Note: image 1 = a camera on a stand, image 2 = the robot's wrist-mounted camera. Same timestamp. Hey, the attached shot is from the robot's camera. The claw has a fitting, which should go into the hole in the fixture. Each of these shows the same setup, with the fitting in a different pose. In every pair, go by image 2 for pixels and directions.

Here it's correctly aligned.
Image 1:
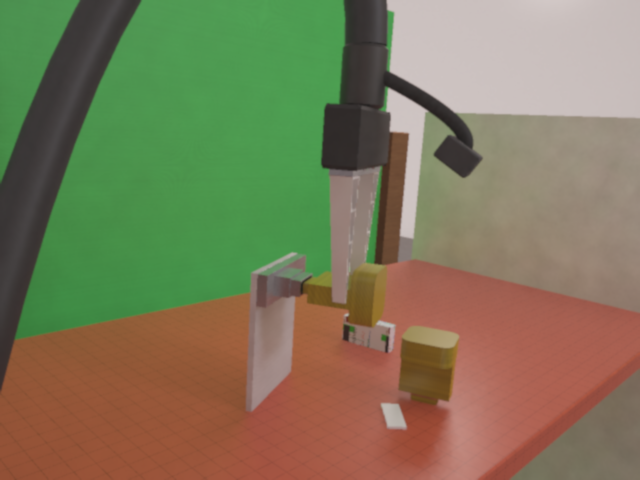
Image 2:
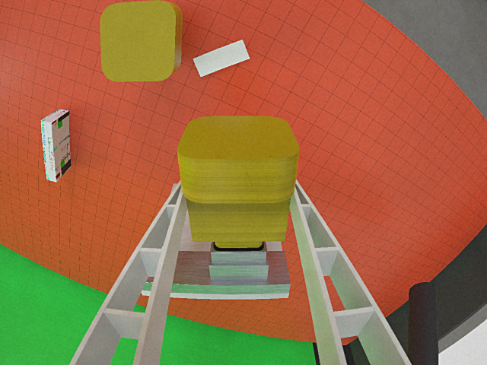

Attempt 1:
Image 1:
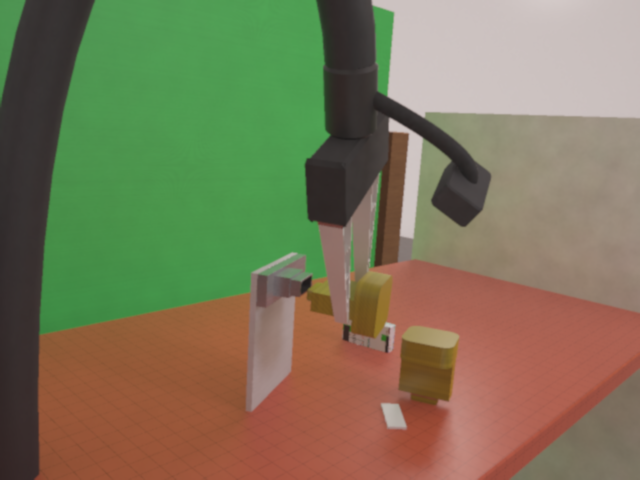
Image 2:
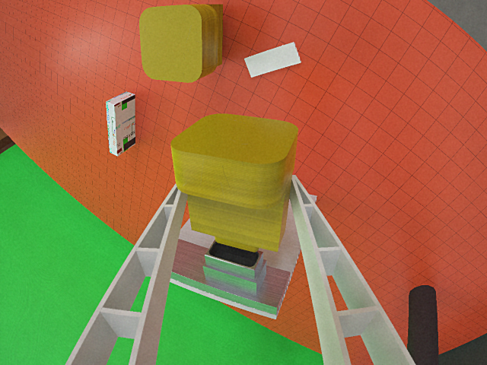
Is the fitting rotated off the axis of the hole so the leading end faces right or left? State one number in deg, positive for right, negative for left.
-2.6
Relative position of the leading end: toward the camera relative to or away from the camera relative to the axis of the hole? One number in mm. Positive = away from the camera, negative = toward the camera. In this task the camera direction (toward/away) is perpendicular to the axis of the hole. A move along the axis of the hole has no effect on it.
3.9
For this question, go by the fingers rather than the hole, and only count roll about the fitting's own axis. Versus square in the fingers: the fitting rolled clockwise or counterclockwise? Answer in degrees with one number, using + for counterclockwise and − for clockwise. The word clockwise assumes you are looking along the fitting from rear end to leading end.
-20.3
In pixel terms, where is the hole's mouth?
[233, 253]

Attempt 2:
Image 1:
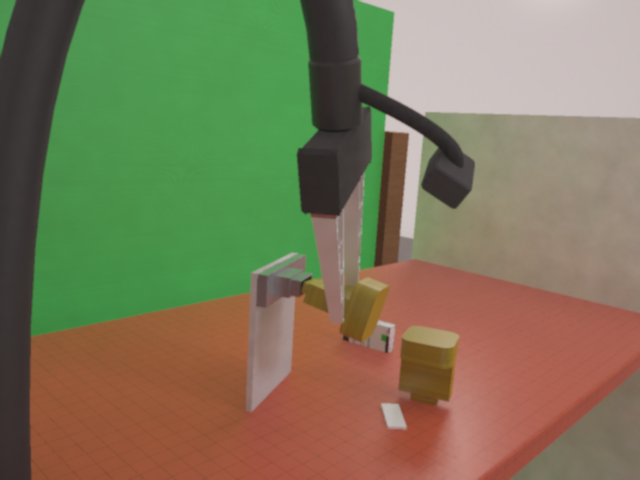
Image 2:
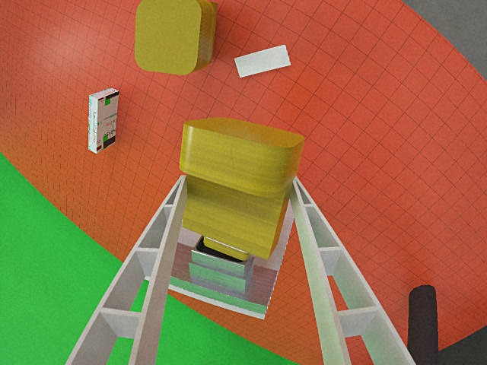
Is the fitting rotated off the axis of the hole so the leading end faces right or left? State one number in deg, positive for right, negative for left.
-7.3
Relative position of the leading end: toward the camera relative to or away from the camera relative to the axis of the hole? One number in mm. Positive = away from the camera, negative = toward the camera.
-2.4
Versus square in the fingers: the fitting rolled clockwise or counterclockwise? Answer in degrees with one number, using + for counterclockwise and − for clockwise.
-23.3
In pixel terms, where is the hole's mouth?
[222, 249]
